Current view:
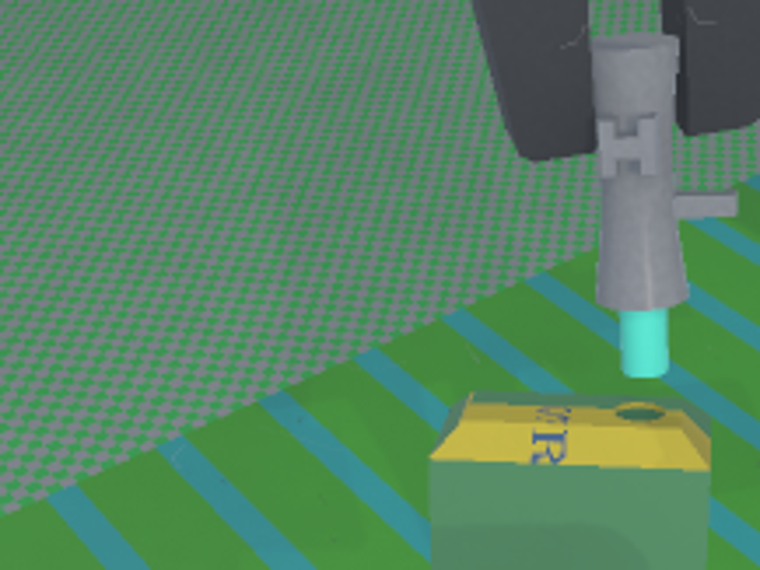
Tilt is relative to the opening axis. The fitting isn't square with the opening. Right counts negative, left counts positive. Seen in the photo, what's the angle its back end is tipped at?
4°
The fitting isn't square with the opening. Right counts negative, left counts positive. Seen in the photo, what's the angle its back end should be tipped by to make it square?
-4°
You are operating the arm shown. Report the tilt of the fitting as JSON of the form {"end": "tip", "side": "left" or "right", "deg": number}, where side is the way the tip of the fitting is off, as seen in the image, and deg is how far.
{"end": "tip", "side": "right", "deg": 4}
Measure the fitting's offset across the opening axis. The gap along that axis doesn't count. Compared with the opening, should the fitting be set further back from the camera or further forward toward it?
Further back
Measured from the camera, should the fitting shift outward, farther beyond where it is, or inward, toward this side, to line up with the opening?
Outward
